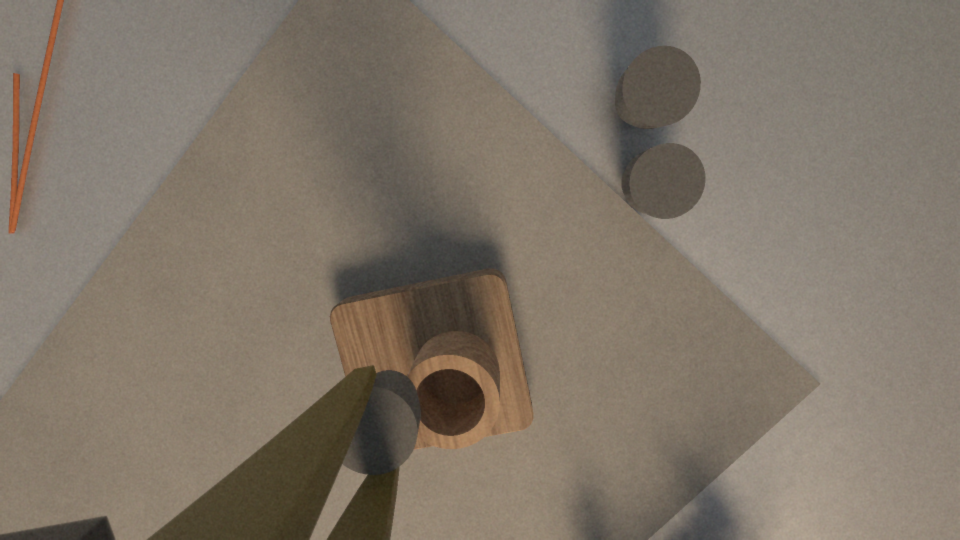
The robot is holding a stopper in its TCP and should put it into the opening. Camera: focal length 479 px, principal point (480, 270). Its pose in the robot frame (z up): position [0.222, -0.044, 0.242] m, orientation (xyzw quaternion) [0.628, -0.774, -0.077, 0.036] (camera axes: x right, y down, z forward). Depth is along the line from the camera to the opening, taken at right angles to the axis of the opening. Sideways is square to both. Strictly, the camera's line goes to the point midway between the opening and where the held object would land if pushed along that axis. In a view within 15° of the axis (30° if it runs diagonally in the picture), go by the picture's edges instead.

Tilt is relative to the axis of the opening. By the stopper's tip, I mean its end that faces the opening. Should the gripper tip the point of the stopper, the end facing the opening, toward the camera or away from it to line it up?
Toward the camera
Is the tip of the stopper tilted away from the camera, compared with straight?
Yes
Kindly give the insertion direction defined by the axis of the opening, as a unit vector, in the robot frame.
[0.00, 0.00, -1.00]
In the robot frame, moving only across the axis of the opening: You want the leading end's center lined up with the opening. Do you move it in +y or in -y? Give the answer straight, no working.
-y
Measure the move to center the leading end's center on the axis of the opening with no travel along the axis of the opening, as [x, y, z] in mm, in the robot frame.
[-9.9, -20.3, 0.0]
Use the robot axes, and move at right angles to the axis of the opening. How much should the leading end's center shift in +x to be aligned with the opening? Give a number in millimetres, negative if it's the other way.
-9.9
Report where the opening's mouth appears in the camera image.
(449, 402)
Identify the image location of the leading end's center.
(389, 397)
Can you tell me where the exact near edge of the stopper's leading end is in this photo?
(398, 371)
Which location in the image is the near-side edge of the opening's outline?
(461, 371)
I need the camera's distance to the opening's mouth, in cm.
19.6 cm
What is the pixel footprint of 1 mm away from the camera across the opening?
2.4
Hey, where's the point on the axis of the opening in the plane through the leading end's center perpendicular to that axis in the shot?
(447, 411)
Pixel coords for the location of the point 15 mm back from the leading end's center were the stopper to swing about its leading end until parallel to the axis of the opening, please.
(379, 415)
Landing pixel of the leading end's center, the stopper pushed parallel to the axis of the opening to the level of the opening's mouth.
(394, 388)
